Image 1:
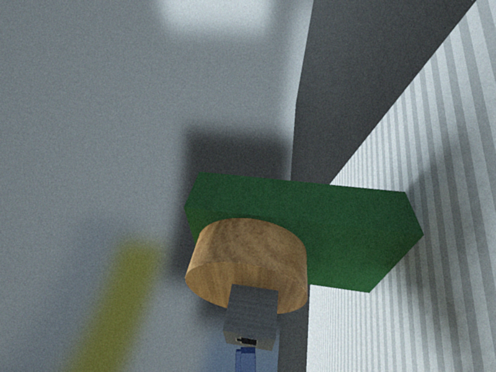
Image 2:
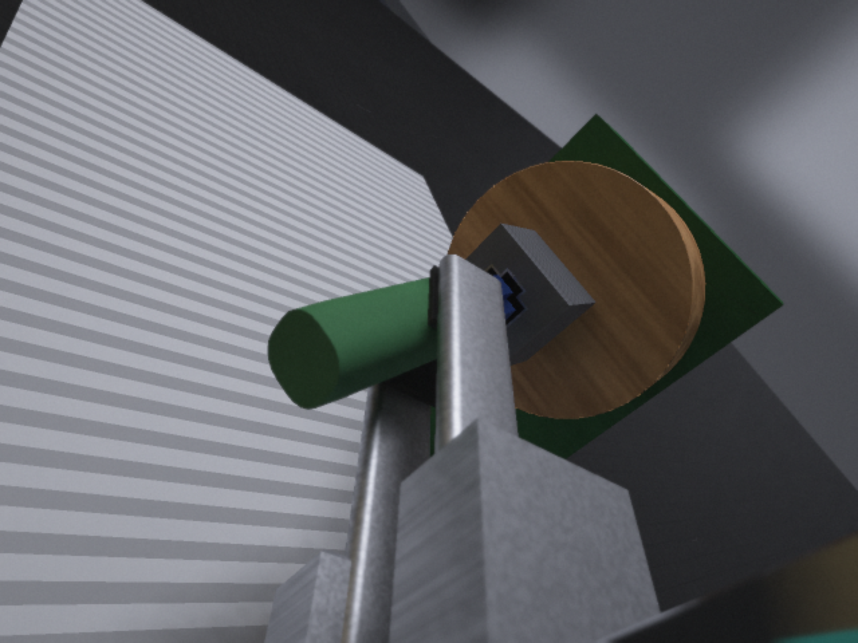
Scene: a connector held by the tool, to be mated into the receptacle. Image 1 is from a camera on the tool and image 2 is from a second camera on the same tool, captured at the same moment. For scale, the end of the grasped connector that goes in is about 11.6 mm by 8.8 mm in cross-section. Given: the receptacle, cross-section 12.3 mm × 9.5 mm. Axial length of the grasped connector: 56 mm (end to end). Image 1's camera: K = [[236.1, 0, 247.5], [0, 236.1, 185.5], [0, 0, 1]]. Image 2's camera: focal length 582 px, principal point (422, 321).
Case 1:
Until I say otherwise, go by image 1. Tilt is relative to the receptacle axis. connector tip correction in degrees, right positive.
8.3

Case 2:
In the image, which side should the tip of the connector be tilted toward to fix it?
Right
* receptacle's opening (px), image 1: (248, 341)
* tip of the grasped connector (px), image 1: (248, 350)
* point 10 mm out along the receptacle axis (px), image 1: (245, 367)
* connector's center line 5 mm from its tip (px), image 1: (248, 363)
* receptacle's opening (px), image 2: (496, 298)
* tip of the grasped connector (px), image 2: (490, 299)
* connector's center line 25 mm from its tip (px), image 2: (424, 320)
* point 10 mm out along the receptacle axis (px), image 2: (477, 299)
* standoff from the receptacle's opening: 3.5 mm
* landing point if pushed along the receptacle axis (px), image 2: (496, 298)
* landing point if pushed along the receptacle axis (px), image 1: (249, 341)

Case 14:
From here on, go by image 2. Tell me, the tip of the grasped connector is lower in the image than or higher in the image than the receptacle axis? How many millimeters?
0.2 mm lower
